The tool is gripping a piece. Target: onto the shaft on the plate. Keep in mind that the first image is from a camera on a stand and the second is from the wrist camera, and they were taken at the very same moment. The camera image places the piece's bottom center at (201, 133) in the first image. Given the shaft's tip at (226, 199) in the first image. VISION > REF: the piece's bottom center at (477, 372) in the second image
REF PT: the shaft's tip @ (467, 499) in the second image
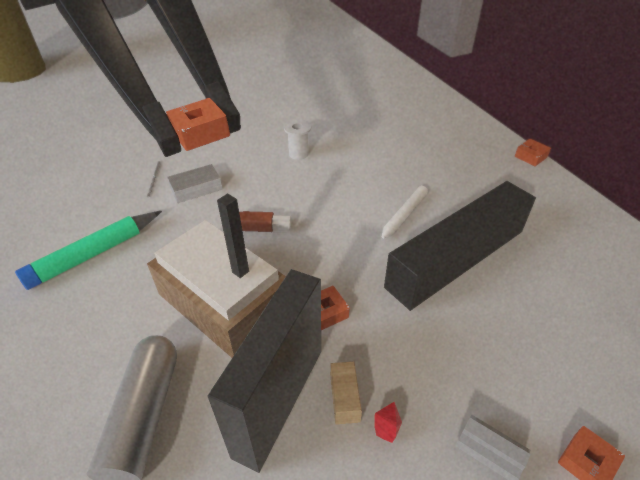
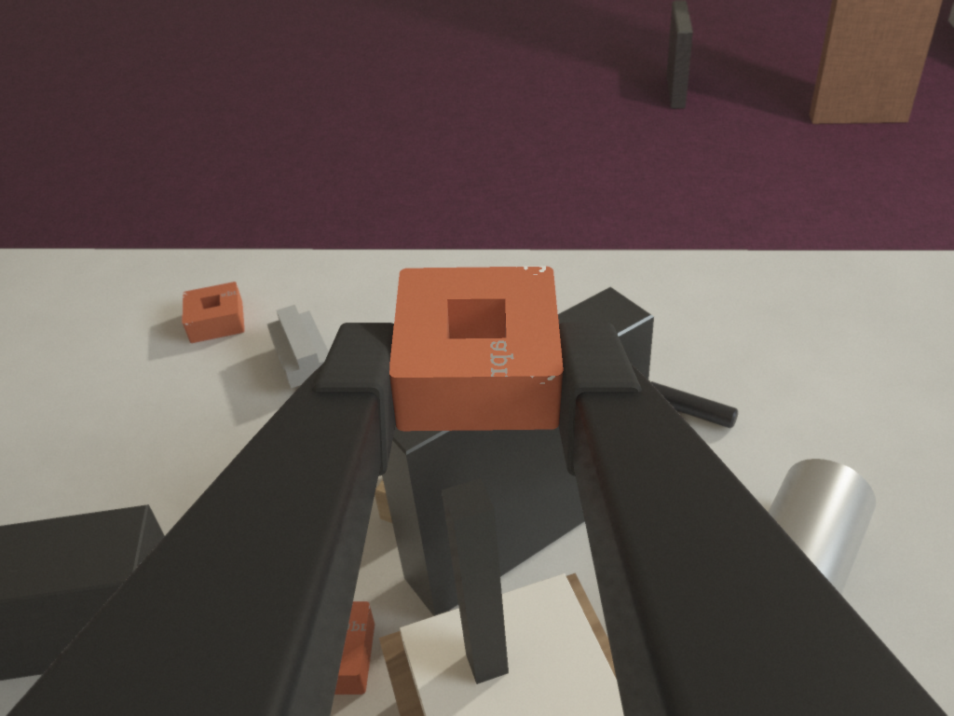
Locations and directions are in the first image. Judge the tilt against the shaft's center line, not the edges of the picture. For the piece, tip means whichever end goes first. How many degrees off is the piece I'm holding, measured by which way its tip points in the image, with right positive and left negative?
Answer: 3°
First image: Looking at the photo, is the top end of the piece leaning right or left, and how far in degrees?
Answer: Left, 3°
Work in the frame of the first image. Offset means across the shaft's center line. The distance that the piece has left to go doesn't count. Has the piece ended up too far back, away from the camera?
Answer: Yes
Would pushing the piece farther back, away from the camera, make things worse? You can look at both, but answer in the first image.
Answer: Yes
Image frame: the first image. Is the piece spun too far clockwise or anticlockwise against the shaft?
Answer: clockwise
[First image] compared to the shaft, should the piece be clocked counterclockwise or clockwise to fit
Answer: counterclockwise
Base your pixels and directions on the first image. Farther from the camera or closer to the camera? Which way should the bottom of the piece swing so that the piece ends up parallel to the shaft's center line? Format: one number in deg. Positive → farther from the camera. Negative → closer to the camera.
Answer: 2
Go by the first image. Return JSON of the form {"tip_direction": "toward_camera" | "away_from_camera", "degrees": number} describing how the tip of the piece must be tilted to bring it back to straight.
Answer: {"tip_direction": "away_from_camera", "degrees": 2}
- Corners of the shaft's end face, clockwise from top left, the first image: (216, 199), (227, 193), (237, 199), (226, 206)
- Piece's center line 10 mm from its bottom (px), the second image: (476, 324)
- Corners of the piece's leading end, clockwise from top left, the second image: (405, 322), (550, 320), (559, 430), (395, 432)
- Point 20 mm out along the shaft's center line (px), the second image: (458, 427)
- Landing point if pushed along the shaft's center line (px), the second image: (492, 531)
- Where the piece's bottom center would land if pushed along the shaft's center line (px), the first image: (214, 194)
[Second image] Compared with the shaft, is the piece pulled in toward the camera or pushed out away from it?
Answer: Pulled in
